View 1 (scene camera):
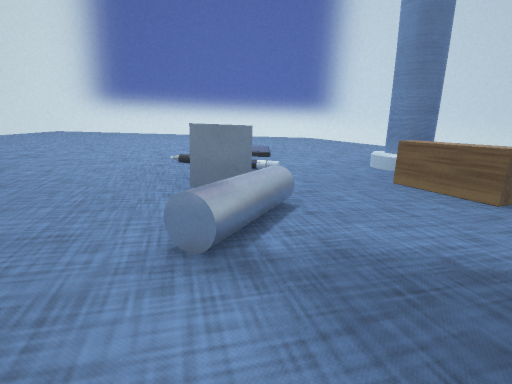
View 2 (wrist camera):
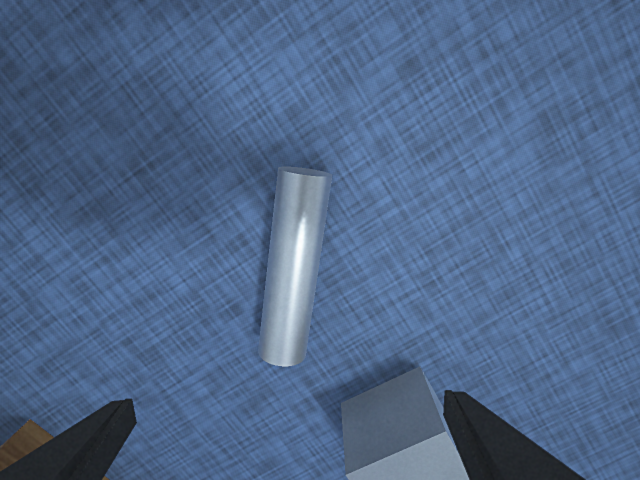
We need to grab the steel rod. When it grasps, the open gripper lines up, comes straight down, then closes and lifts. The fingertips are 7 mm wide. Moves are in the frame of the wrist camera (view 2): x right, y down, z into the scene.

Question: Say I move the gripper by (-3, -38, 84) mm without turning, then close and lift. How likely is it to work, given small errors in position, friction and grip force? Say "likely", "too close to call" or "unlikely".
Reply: unlikely
